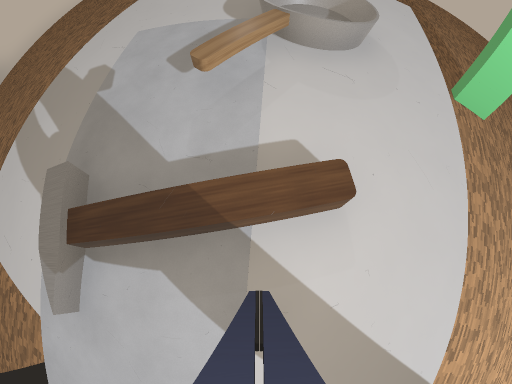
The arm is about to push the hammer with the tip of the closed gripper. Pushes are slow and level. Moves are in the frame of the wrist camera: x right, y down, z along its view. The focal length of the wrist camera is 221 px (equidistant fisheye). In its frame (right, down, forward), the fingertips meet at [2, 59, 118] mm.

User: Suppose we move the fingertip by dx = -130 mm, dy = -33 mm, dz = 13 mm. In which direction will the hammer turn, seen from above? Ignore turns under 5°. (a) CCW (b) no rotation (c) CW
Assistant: a

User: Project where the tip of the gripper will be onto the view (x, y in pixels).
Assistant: [86, 227]

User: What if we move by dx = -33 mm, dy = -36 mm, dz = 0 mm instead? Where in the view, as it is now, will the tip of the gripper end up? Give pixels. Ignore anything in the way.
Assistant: [199, 234]

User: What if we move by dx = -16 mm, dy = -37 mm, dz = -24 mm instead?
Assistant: [223, 243]
